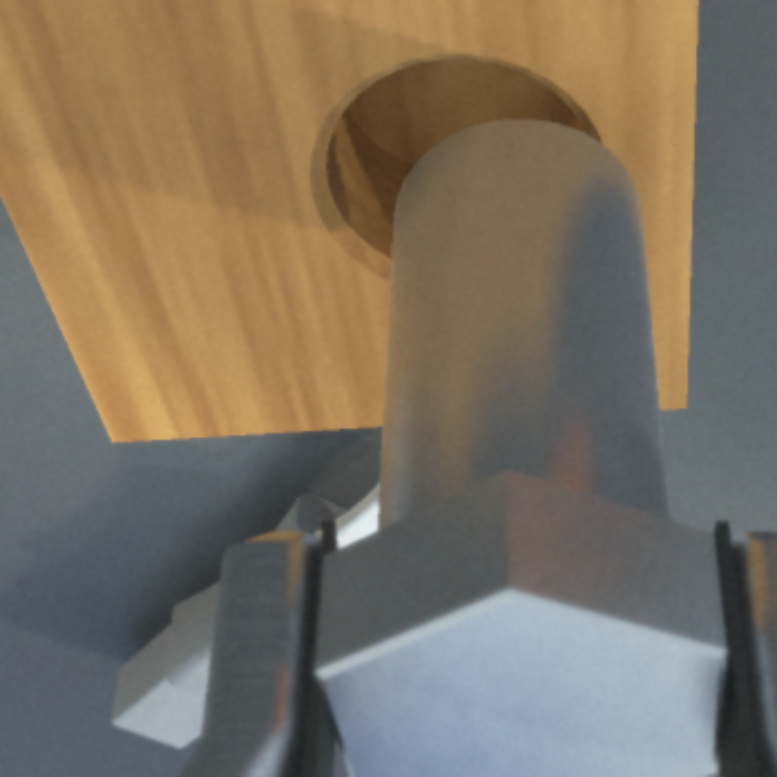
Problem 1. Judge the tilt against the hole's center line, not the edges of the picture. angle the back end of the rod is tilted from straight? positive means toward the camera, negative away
+1.5°

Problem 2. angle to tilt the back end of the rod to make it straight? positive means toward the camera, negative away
-1.5°

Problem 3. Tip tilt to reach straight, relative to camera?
1.5° toward the camera.

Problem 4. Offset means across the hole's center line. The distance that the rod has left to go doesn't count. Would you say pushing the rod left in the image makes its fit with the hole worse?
No

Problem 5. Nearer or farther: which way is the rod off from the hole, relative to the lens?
Nearer

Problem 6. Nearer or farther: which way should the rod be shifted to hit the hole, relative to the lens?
Farther

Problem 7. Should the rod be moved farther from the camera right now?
Yes
